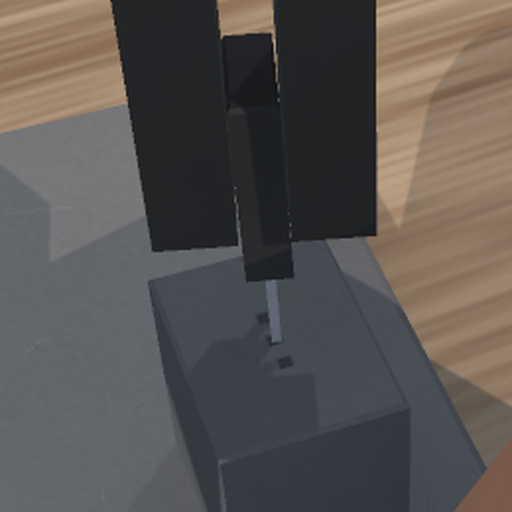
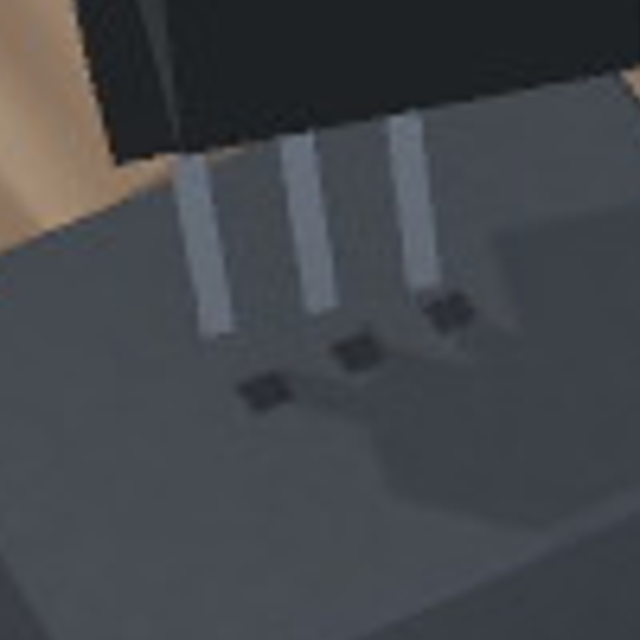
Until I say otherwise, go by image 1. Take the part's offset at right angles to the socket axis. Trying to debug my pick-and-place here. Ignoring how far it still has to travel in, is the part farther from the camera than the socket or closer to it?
Farther
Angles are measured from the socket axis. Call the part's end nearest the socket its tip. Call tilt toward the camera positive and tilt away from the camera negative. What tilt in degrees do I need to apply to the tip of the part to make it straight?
-1.5°
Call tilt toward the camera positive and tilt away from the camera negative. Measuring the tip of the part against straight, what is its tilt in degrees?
+1.5°
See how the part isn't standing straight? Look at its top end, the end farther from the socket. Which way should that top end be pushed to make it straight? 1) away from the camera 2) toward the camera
2
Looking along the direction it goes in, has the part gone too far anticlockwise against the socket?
No
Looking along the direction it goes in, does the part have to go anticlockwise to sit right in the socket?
Yes
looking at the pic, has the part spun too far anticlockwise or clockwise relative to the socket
clockwise
